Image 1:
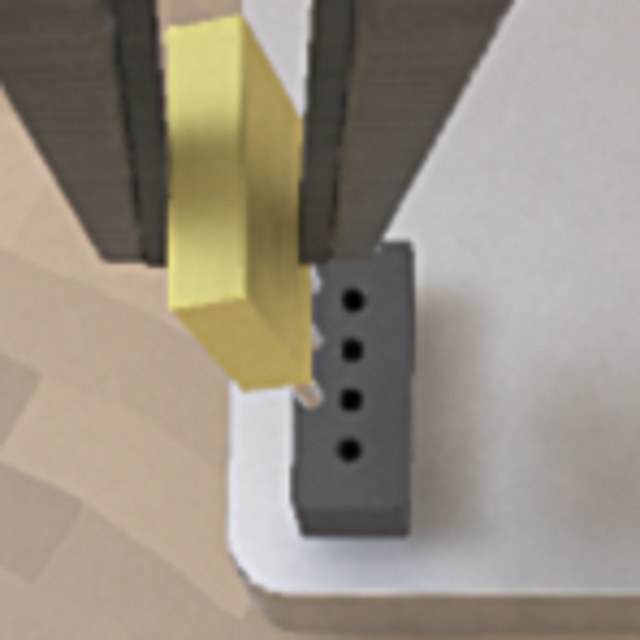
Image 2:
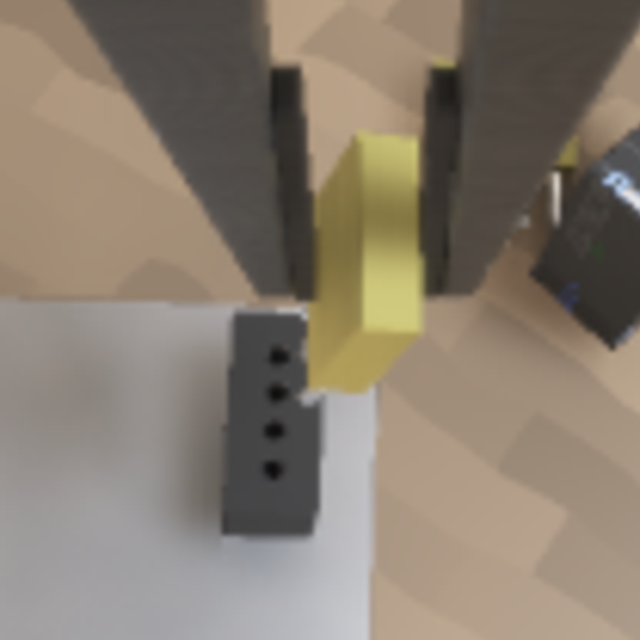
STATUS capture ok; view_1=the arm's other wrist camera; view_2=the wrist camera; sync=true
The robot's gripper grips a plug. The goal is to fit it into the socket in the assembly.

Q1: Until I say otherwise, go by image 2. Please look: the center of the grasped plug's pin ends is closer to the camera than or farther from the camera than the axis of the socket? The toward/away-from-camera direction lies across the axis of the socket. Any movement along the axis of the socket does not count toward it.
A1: Farther
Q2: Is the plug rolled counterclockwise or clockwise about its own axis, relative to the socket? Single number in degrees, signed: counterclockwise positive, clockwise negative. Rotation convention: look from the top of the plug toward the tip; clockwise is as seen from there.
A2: 2
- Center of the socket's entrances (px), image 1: [351, 373]
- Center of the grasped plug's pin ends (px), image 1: [310, 313]
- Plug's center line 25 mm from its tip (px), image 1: [220, 183]
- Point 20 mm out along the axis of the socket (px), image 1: [339, 289]
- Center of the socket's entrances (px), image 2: [275, 411]
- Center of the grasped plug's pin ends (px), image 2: [308, 334]
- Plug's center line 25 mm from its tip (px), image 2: [378, 243]
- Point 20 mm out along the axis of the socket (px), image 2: [284, 352]
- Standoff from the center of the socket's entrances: 20.5 mm
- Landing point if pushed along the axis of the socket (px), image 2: [296, 395]
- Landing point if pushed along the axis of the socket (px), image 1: [326, 396]
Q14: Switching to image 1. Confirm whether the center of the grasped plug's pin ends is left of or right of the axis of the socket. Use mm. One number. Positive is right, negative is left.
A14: -2.9
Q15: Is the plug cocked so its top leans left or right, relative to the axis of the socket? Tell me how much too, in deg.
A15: Left, 11°
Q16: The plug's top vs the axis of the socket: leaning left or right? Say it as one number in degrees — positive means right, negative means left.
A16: -11
